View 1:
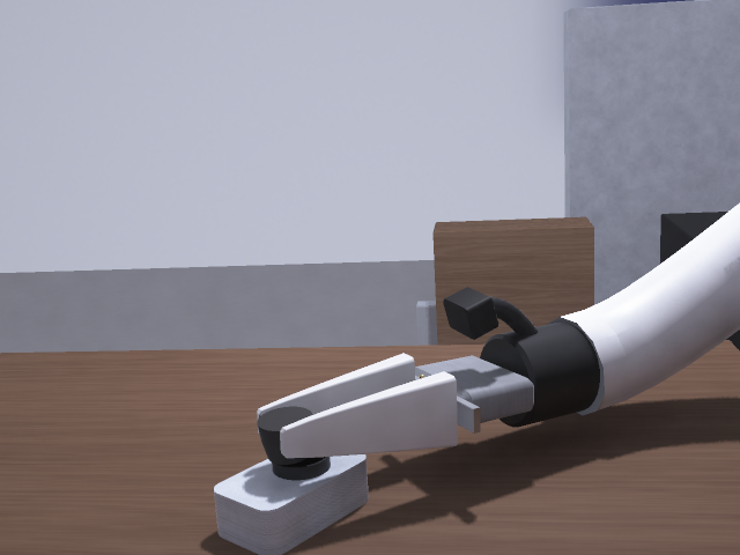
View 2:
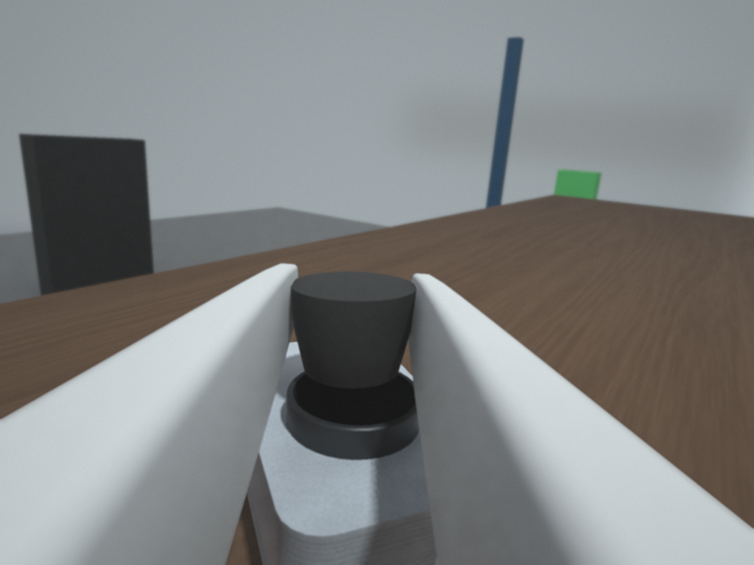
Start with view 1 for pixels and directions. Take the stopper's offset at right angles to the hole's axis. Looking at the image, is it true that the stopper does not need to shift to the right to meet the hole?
No
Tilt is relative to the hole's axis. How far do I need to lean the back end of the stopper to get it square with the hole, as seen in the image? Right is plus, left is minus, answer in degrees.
2°
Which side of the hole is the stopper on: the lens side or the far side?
the lens side
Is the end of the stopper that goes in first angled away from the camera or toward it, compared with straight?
away
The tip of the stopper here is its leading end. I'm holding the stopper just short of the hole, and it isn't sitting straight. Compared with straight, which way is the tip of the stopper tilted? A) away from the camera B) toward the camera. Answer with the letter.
A
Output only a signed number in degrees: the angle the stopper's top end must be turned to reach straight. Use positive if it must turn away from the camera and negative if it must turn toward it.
3
